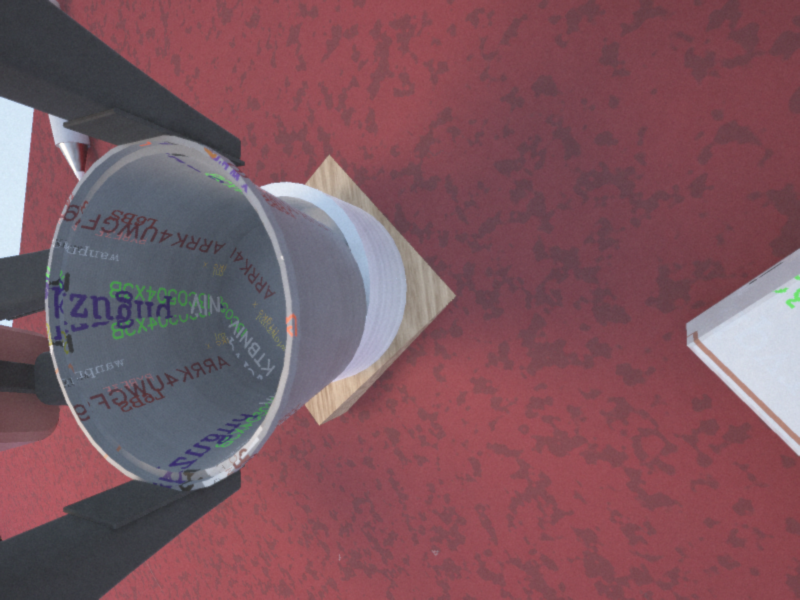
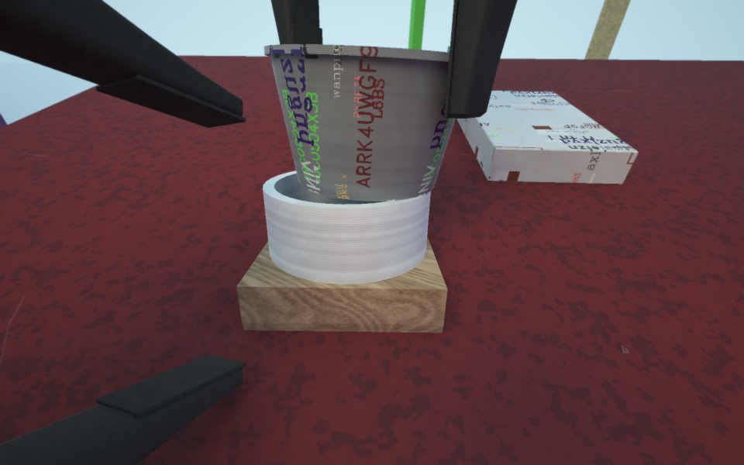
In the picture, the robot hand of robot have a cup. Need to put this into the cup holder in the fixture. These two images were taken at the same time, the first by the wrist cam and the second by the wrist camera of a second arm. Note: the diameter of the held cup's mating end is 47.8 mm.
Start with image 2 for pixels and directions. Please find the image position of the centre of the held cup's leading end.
(366, 179)

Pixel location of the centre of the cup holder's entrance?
(348, 182)

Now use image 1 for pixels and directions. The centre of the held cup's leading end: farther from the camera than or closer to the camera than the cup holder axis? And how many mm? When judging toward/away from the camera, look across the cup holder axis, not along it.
closer, 5.0 mm

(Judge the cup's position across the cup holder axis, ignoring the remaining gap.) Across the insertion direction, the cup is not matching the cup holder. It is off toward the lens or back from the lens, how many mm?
Toward the lens, 5.0 mm.

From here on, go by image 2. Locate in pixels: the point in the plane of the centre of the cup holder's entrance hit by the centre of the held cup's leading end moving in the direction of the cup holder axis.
(366, 182)

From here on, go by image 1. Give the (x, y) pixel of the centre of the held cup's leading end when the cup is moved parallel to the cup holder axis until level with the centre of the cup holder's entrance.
(290, 304)

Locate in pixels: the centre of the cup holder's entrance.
(275, 288)

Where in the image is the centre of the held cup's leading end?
(287, 304)

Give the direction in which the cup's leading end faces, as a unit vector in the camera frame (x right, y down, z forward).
[0.40, -0.05, 0.92]

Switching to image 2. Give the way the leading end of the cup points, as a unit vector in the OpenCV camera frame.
[-0.05, 0.91, 0.41]

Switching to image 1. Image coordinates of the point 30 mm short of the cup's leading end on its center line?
(192, 312)

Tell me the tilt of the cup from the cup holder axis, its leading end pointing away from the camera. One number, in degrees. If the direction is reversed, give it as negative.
0

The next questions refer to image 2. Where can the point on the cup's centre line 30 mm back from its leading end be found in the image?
(370, 87)

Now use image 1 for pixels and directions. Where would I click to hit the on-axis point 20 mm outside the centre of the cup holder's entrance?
(218, 286)

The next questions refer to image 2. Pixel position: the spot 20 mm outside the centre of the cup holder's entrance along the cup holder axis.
(347, 124)

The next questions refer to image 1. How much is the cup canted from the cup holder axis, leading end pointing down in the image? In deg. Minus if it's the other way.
-3

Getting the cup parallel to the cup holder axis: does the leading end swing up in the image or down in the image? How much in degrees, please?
down, 3°

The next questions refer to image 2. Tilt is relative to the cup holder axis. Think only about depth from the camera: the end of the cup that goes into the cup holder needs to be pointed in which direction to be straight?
Toward the camera

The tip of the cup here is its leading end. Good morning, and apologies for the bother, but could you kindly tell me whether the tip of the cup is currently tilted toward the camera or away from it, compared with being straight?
Away
